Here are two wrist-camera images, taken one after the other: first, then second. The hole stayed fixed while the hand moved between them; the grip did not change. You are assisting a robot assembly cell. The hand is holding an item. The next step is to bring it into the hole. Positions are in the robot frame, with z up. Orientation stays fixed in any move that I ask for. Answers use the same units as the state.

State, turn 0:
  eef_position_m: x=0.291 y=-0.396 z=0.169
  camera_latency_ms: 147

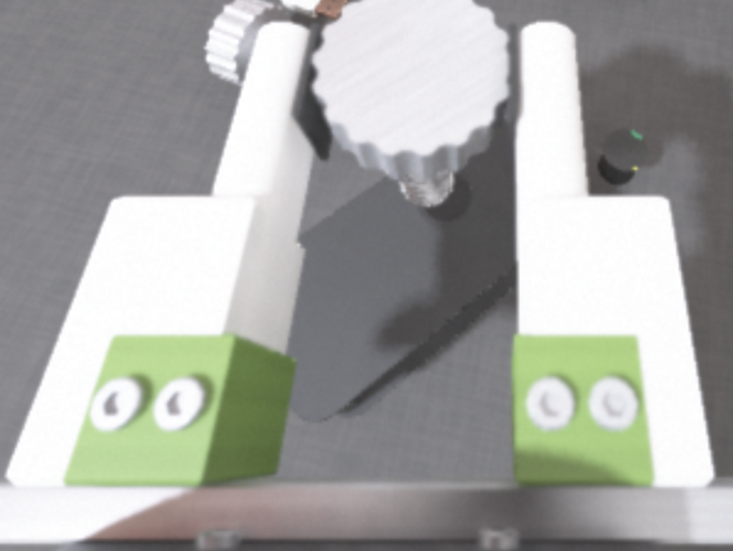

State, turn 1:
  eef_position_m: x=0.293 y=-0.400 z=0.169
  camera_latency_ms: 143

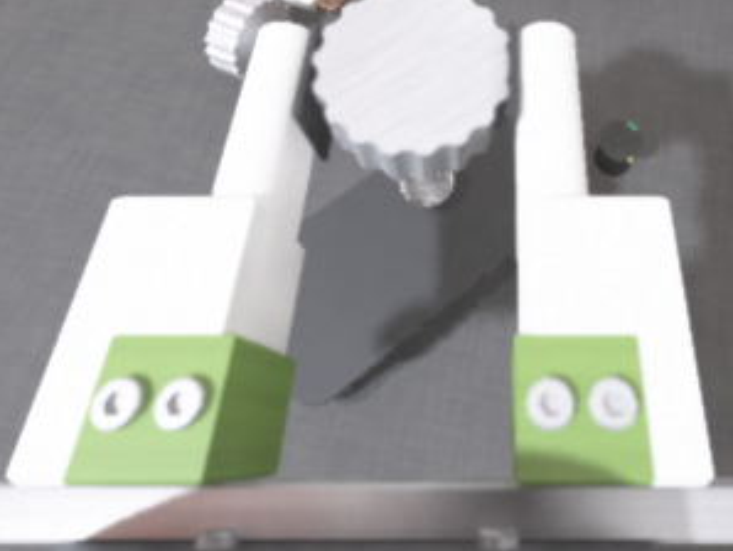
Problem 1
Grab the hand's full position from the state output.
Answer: x=0.293 y=-0.400 z=0.169
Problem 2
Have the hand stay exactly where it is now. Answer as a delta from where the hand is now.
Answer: x=0.000 y=0.000 z=0.000
